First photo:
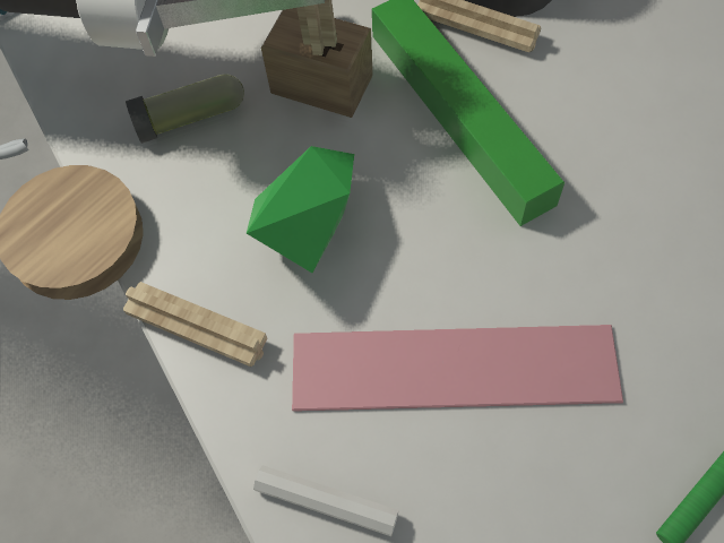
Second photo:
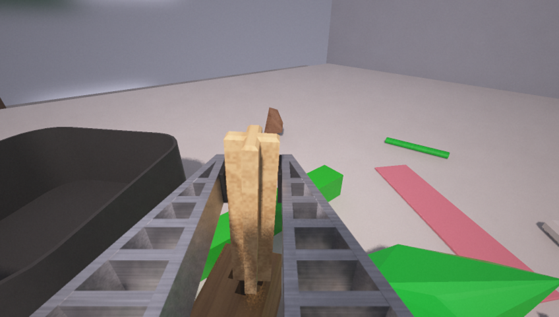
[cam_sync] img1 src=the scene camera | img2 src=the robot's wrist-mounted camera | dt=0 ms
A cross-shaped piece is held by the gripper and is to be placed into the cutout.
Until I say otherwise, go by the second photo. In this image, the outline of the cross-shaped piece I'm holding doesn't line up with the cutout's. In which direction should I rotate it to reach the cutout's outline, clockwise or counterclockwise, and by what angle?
Clockwise, 13°.
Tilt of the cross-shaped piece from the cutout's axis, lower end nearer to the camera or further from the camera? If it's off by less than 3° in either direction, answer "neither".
neither
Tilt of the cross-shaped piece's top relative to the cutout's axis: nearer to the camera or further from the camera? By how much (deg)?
1° nearer
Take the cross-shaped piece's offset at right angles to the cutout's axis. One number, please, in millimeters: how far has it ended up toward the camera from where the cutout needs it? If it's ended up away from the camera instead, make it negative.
+3.7 mm
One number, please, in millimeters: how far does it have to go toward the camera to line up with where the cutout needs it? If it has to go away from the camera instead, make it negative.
-3.7 mm
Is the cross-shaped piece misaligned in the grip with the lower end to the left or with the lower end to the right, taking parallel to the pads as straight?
Left
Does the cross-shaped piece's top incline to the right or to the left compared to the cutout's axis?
Right
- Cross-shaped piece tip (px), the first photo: x=320, y=43
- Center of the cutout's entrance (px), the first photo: x=327, y=43
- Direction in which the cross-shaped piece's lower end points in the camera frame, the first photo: [0.06, 0.39, 0.92]
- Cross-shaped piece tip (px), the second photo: x=252, y=276
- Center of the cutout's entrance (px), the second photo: x=246, y=276
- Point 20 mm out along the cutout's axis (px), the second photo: x=243, y=252
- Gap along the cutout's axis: 4.6 mm
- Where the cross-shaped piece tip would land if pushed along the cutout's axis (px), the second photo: x=252, y=282
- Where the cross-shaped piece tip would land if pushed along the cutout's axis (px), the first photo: x=321, y=48
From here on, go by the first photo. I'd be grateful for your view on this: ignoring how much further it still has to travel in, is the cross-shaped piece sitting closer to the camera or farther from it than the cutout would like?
closer
